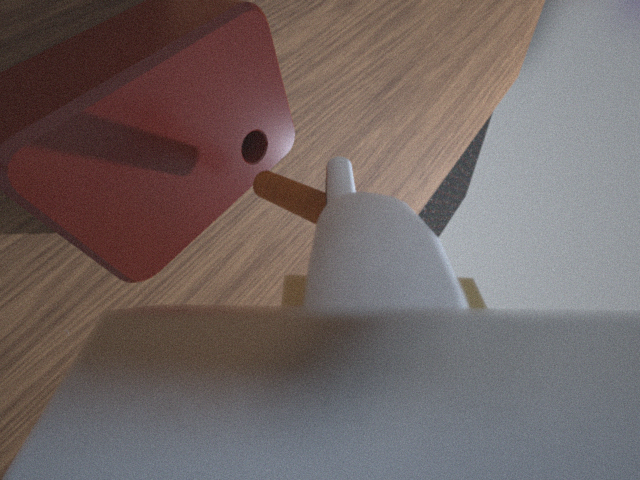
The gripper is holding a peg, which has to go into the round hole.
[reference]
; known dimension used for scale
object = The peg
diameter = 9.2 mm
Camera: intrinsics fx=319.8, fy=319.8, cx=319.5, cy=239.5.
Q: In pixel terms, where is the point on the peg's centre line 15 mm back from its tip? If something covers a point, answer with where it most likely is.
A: (293, 196)
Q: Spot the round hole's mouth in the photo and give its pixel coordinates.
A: (255, 147)
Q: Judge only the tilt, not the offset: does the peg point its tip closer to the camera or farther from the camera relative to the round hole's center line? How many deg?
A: 12° farther
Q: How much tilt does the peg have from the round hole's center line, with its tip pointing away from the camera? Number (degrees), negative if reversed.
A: 12
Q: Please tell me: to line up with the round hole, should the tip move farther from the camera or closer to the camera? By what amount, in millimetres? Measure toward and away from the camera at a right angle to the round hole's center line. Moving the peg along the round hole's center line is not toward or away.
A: 1.3 mm farther
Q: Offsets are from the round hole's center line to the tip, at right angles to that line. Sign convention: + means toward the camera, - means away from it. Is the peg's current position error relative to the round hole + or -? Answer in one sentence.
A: The error is +.
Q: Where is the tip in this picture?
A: (264, 184)
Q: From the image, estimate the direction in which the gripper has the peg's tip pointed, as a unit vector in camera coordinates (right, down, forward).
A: [-0.69, -0.36, 0.63]
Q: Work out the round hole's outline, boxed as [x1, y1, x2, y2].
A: [242, 130, 266, 163]
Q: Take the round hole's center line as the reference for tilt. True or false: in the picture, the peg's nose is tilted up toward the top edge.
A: False
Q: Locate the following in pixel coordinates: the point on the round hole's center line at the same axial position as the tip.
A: (278, 157)
